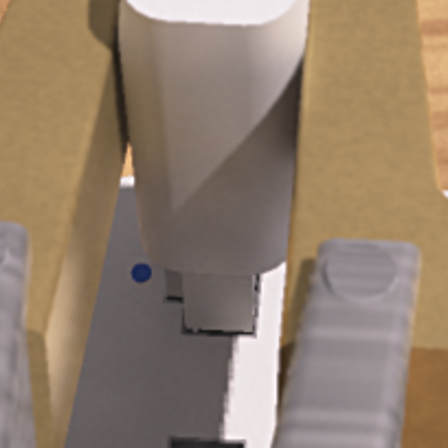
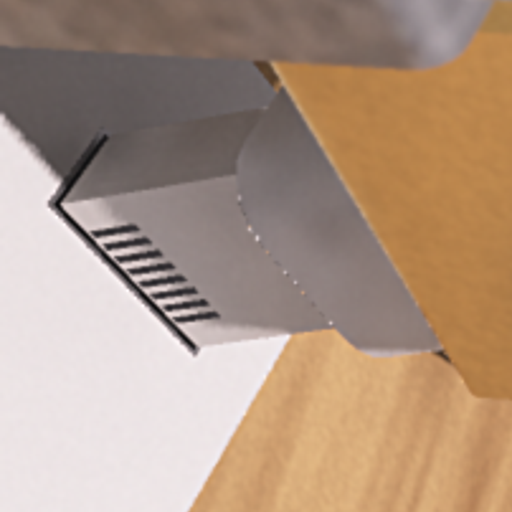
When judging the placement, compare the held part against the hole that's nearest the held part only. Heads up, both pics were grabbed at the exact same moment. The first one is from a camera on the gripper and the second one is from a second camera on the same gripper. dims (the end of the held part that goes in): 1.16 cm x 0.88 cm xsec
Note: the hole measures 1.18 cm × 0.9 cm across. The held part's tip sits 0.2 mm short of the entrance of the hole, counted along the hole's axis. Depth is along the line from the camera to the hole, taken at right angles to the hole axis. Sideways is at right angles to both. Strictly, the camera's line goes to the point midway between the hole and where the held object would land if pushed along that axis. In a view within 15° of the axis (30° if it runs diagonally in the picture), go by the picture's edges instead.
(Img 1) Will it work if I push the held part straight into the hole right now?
Yes. It's lined up and straight, so push it straight in.
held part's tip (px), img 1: [224, 277]
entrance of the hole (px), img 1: [224, 278]
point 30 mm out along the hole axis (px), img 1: [218, 117]
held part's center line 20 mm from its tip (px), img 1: [221, 175]
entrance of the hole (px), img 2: [150, 244]
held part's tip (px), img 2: [152, 244]
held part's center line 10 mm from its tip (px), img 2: [278, 224]
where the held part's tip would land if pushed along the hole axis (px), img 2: [150, 244]
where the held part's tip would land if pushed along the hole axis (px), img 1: [224, 277]
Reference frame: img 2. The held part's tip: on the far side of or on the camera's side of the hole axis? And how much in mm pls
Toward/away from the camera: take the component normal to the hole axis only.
0.0 mm
